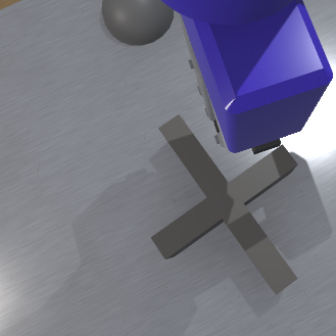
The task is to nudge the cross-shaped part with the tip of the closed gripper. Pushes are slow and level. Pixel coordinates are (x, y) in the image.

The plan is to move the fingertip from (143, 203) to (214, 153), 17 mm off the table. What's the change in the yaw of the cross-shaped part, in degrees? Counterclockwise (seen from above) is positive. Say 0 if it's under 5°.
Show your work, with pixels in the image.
In the image, it goes mostly right.
The center of mass is at (225, 203).
The push's line passes above the center of mass.
Pushing right, above the center of mass, turns it clockwise.
Answer: -28
